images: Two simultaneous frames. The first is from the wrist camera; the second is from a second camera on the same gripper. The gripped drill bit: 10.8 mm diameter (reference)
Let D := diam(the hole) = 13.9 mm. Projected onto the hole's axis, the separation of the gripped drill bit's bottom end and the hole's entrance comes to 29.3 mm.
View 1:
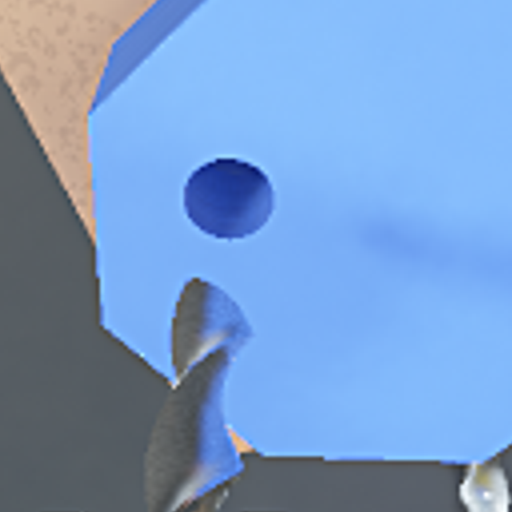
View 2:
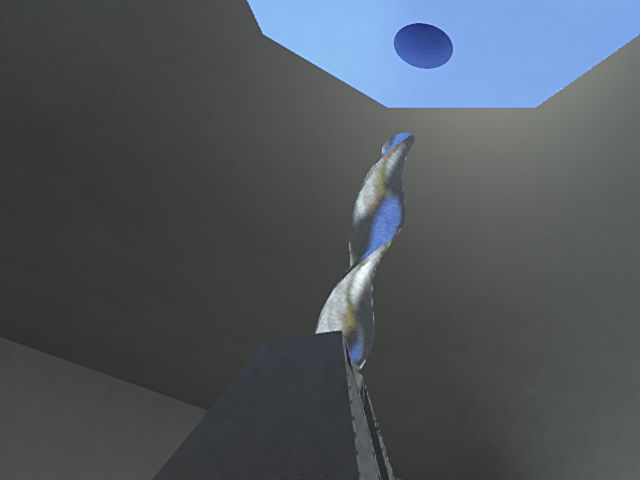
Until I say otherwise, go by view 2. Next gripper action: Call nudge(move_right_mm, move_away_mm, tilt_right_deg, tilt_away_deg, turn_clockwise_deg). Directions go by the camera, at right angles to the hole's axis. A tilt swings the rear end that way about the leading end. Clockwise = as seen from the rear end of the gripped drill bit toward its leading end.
nudge(-0.7, 0.1, 0, -1, 0)
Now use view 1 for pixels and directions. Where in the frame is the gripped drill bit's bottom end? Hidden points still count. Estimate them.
(216, 305)
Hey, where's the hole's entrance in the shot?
(228, 199)
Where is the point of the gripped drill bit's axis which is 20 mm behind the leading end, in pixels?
(203, 393)
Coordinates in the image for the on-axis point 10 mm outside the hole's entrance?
(225, 231)
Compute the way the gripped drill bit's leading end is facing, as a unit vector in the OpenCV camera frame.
[0.11, -0.54, 0.84]
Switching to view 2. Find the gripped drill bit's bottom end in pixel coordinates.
(397, 145)
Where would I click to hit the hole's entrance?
(423, 46)
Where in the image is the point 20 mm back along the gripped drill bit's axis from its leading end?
(375, 224)
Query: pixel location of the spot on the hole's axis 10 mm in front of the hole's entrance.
(413, 78)
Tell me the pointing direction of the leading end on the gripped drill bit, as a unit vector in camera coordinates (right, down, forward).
[0.27, -0.85, 0.46]
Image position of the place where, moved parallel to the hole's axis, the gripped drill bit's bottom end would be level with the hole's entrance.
(426, 47)
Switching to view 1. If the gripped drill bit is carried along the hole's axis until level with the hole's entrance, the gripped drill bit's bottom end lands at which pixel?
(227, 203)
